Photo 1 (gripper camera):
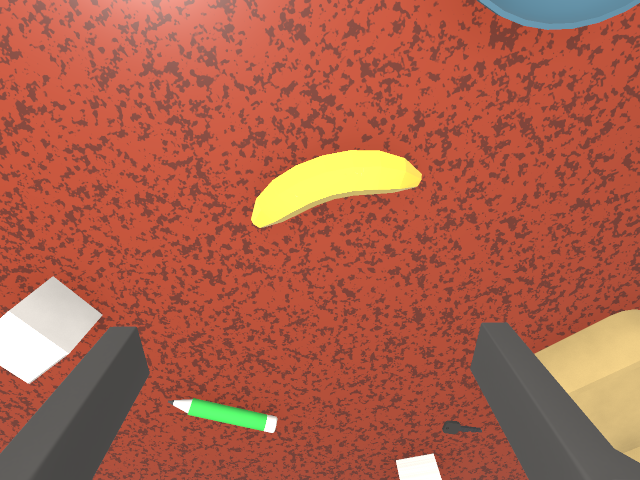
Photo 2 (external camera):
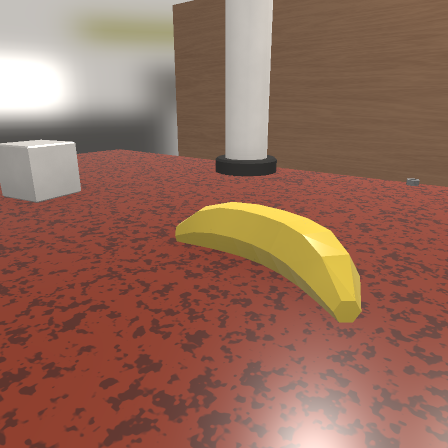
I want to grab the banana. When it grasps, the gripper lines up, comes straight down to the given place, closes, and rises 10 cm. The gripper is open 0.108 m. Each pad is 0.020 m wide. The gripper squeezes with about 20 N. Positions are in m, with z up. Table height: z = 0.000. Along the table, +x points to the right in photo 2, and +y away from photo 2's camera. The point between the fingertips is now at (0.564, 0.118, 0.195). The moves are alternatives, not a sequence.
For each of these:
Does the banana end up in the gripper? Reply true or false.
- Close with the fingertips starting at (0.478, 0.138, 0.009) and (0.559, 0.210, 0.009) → false
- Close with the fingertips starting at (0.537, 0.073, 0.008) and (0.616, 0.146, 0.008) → true
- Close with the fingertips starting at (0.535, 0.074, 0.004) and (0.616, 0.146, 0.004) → true
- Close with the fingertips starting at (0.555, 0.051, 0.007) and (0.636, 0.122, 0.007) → true
